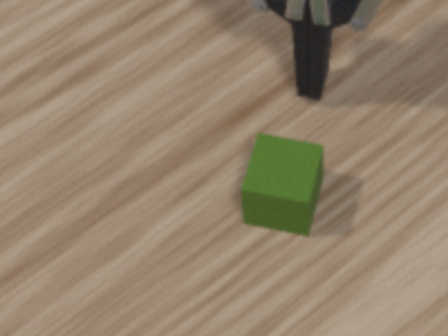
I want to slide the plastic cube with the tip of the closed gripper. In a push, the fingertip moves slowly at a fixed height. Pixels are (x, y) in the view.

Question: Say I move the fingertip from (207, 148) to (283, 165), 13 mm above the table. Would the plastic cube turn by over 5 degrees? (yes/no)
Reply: yes
